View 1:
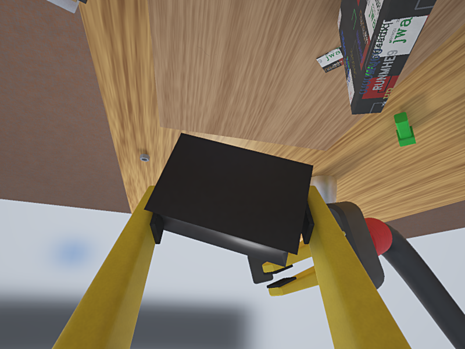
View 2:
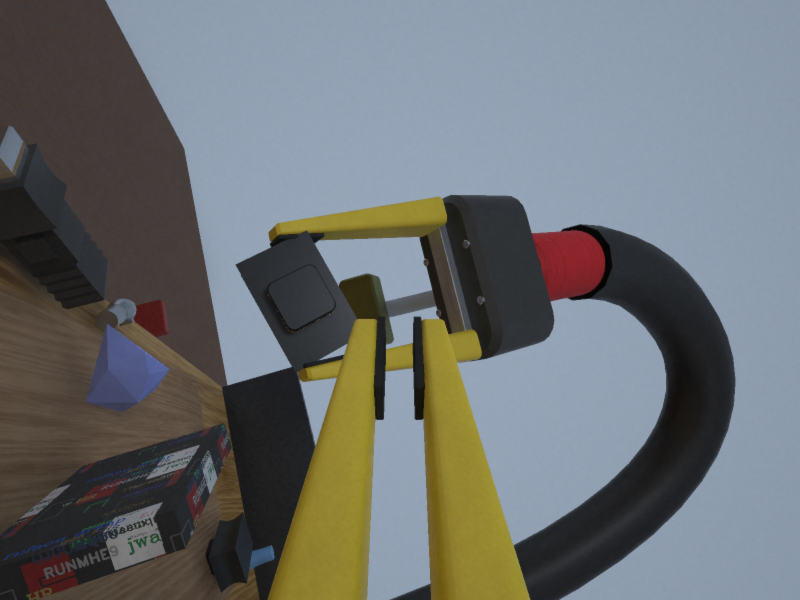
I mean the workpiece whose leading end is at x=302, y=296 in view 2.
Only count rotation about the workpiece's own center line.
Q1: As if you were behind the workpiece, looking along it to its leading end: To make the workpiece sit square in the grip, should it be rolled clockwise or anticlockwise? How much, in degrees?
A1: 17° anticlockwise
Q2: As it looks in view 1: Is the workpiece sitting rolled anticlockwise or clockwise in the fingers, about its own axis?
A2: clockwise
